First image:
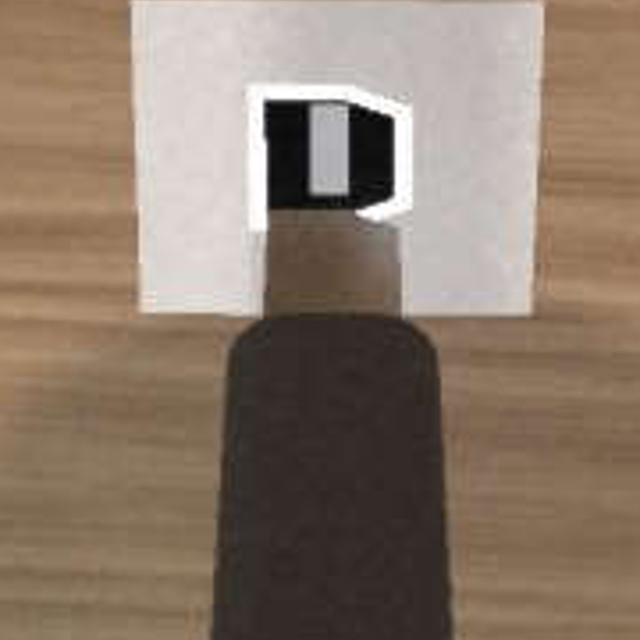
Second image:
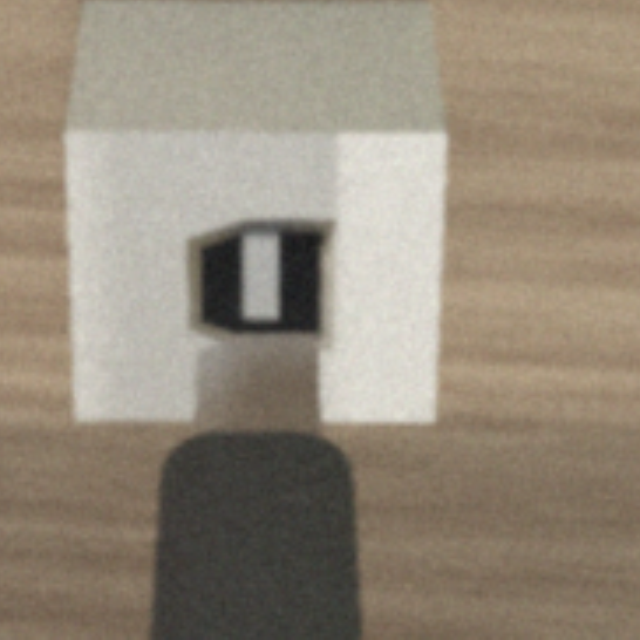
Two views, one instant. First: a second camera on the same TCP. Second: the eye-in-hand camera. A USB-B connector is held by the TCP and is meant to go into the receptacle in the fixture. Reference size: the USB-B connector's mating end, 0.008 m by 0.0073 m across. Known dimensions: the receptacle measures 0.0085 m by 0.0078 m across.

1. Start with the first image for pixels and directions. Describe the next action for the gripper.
It's lined up and straight, so push it straight in.
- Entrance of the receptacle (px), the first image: [330, 157]
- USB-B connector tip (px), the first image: [333, 265]
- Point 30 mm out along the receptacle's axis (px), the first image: [327, 523]
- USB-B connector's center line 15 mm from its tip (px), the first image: [332, 453]
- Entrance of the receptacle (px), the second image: [261, 285]
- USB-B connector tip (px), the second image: [257, 385]
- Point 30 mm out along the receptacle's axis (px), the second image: [260, 624]
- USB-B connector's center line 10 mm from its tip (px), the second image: [256, 497]
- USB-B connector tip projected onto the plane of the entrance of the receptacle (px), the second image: [257, 285]
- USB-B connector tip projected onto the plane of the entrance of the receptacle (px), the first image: [333, 157]
